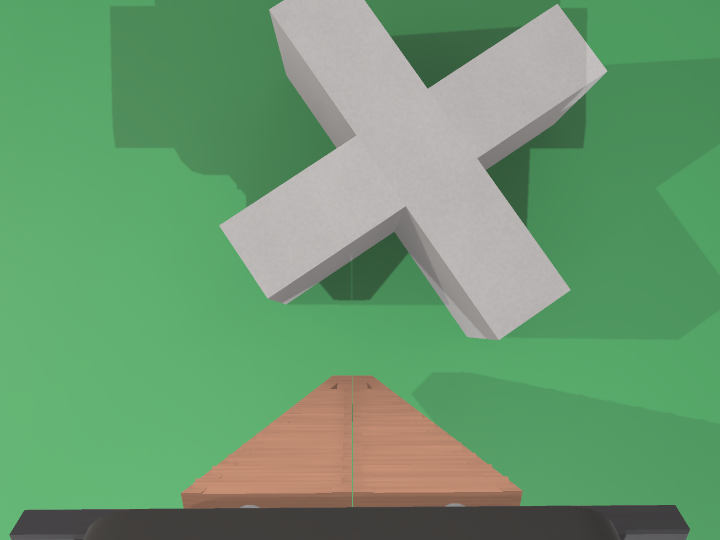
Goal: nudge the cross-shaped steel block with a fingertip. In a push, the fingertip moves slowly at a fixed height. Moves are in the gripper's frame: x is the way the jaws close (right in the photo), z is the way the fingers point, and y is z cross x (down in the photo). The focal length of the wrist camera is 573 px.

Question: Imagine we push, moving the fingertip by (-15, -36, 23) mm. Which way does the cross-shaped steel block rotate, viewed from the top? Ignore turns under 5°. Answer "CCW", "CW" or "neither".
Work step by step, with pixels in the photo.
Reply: The push goes from (352, 386) to (295, 218).
In the photo, it goes mostly up.
The center of mass is at (409, 168).
The push's line passes left of the center of mass.
Pushing up, left of the center of mass, turns it clockwise.
Answer: CW
